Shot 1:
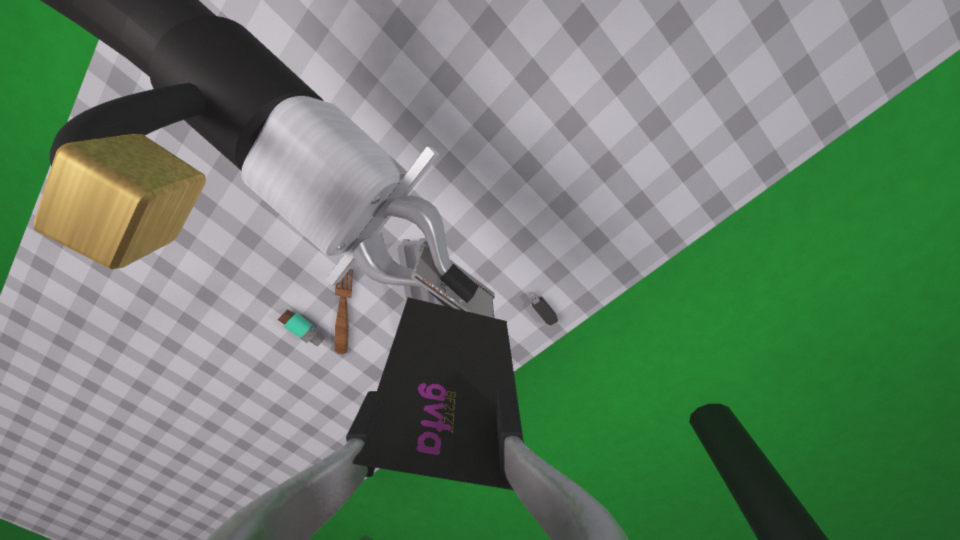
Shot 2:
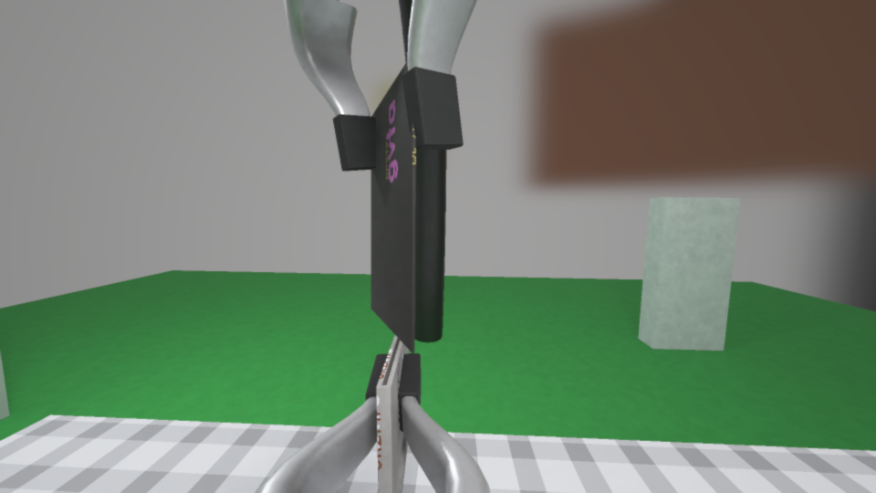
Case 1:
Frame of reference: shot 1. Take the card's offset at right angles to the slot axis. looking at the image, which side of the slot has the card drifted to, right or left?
right
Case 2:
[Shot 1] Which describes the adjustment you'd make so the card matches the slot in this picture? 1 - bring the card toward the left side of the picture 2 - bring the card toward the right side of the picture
1
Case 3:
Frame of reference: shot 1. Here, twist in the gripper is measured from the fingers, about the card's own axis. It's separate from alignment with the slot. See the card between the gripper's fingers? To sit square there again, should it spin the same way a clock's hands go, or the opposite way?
It should spin the opposite way to a clock's hands, by 18°.
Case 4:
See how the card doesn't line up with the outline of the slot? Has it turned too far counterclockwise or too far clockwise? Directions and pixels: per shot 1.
counterclockwise
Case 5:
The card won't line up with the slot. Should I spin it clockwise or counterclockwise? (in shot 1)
Spin it 24° clockwise.
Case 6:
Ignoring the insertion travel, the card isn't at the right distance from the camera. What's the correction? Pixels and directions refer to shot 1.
Move it farther from the camera.
